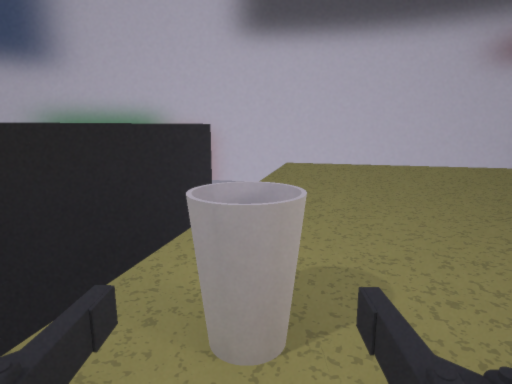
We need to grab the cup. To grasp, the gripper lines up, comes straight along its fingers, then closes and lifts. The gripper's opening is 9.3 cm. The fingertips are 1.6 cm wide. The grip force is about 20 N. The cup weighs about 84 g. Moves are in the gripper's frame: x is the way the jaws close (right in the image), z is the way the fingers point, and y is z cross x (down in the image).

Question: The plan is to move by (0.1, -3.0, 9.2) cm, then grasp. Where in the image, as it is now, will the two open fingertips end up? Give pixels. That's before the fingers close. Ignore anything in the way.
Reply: (174, 187) and (320, 187)

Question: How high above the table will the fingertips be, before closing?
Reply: 12.0 cm

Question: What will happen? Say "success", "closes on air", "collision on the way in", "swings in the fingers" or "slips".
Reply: success

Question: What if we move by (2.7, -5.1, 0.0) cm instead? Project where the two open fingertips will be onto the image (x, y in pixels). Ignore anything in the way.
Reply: (181, 175) and (443, 175)

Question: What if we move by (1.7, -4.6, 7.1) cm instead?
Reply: (192, 165) and (357, 165)
